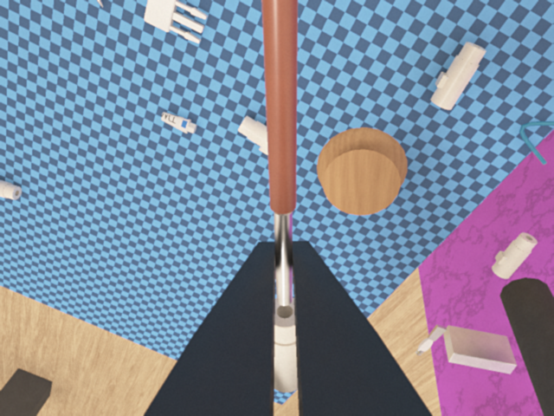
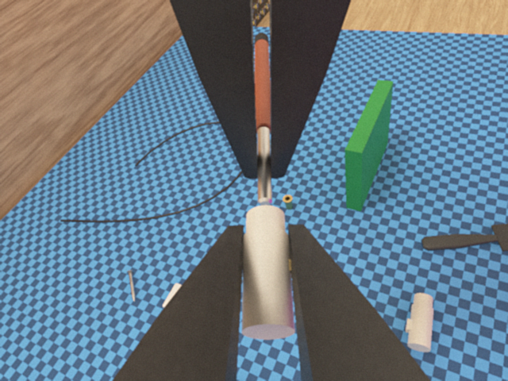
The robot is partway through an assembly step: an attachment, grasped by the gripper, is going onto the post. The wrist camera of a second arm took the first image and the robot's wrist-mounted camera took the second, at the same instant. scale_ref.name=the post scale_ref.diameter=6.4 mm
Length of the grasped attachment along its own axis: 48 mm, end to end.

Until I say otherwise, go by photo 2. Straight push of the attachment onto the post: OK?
Yes. It's lined up and straight, so push it straight on.
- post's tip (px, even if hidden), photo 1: (284, 301)
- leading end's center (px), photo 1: (284, 311)
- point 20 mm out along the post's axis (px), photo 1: (285, 332)
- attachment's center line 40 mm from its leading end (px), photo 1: (285, 365)
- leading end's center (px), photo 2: (265, 215)
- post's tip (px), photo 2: (265, 204)
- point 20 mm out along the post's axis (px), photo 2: (265, 244)
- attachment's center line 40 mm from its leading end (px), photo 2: (267, 310)
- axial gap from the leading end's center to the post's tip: 6 mm
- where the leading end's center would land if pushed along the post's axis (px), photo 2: (265, 204)
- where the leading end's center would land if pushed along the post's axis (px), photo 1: (284, 301)
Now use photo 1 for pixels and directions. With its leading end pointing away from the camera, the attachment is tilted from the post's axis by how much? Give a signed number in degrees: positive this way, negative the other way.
-1
